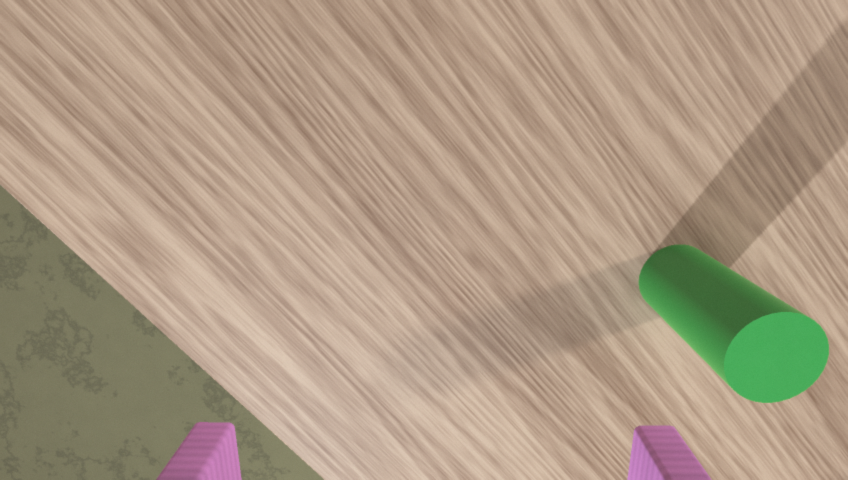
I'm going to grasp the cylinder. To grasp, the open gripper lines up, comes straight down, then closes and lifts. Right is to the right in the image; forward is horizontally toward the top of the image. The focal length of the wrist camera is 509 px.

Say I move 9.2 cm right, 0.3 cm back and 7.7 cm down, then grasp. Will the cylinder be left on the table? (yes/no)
no
